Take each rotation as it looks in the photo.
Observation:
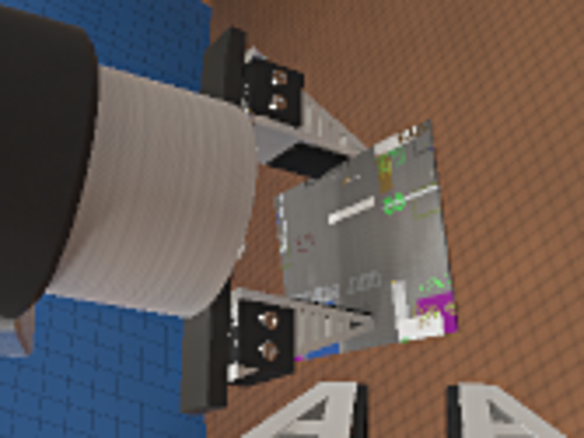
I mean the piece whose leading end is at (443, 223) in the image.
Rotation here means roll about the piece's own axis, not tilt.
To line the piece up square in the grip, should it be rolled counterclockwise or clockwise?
clockwise
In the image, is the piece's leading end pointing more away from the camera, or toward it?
toward
